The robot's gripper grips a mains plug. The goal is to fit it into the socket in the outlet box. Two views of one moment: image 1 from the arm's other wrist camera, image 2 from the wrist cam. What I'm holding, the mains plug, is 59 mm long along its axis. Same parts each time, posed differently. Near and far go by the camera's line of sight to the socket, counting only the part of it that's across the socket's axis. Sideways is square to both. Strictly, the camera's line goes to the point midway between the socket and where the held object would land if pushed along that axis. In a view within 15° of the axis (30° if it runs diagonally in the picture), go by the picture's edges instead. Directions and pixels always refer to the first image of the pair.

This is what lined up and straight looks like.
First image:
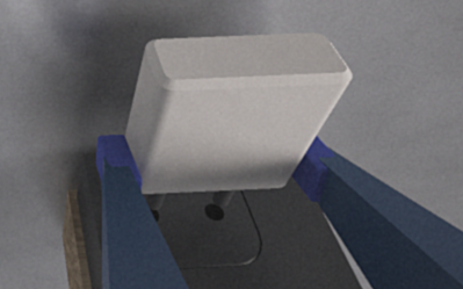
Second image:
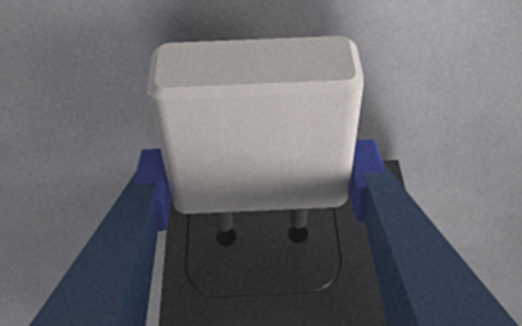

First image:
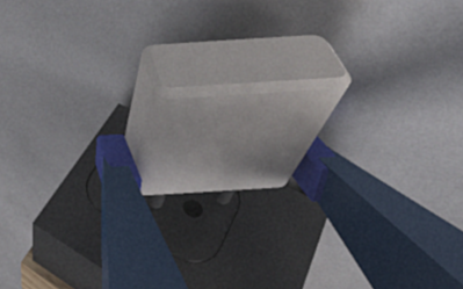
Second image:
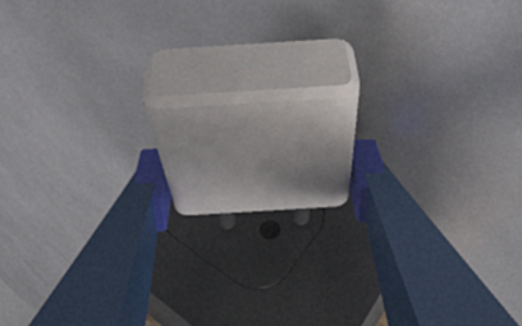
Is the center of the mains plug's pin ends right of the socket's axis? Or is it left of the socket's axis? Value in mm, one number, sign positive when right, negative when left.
7.4
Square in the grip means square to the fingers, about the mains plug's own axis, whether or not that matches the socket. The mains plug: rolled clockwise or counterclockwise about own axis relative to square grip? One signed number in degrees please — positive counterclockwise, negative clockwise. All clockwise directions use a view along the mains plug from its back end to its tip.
0
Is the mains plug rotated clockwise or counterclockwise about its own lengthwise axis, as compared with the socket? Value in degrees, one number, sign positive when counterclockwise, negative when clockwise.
39
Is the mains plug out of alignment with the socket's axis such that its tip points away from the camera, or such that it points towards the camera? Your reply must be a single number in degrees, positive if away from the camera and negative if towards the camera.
0
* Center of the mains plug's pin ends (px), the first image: [188, 200]

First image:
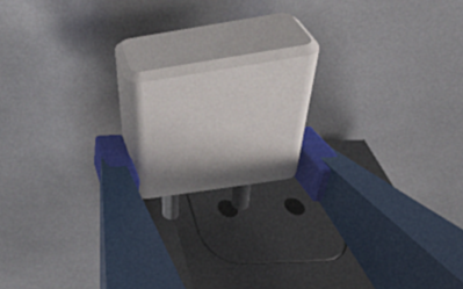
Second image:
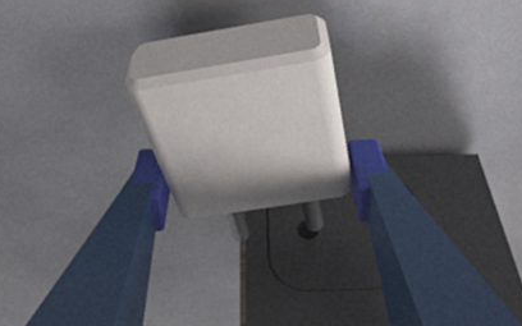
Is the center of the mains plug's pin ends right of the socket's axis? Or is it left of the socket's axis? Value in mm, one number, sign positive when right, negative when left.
-12.1
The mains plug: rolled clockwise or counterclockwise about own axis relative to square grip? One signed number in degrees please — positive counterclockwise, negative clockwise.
-1
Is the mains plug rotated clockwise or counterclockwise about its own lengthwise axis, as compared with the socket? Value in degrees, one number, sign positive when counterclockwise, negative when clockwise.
1
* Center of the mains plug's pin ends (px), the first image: [204, 209]

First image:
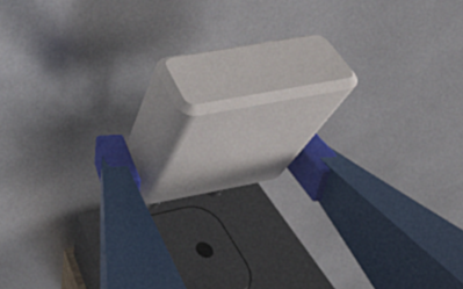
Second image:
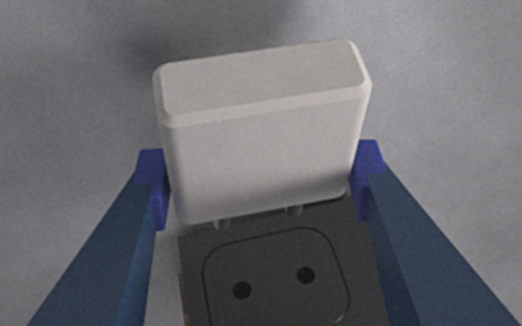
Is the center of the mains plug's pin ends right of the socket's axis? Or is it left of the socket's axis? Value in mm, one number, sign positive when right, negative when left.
-3.9
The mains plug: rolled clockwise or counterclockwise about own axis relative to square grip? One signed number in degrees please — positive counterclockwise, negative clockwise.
10
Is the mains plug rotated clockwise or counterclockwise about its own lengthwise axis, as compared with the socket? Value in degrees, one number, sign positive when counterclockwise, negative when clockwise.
-1
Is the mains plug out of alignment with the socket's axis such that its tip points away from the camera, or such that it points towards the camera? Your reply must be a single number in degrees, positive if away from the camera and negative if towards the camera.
6
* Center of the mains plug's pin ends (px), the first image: [181, 196]
